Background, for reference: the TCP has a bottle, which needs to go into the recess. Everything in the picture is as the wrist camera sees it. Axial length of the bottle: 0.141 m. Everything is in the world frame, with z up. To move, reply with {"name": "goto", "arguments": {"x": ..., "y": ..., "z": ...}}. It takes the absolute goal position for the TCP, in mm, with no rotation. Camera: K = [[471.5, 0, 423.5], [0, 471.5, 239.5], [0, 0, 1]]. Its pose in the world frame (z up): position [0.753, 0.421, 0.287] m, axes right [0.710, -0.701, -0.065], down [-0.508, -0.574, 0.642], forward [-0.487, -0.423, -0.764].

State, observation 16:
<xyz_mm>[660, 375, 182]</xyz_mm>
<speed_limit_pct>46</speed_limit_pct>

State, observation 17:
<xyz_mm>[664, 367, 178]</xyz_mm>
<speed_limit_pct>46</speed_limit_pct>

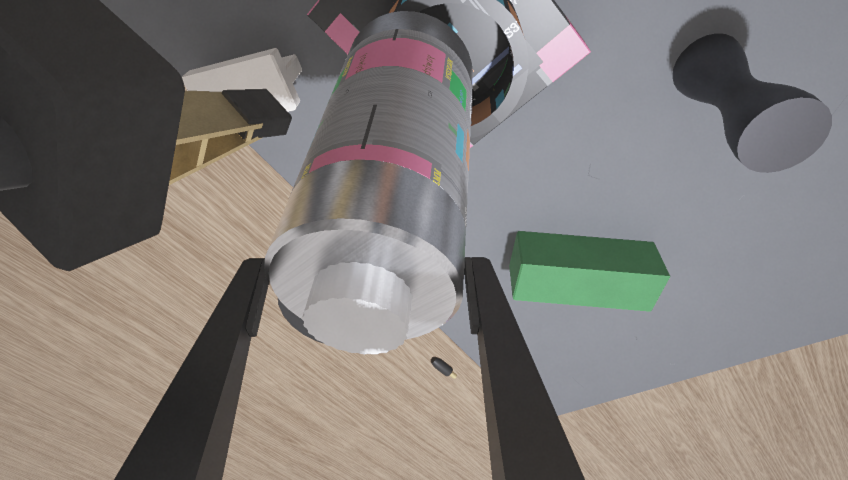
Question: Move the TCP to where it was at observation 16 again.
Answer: {"name": "goto", "arguments": {"x": 660, "y": 375, "z": 182}}
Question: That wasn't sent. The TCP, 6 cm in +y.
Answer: {"name": "goto", "arguments": {"x": 664, "y": 427, "z": 178}}
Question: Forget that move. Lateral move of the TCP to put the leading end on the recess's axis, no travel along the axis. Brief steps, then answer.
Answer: Now at [664, 367, 178]
Move by [13, -14, 0]
x: 664 + 13 = 677
y: 367 - 14 = 353
z: 178 + 0 = 178
Answer: {"name": "goto", "arguments": {"x": 677, "y": 353, "z": 178}}
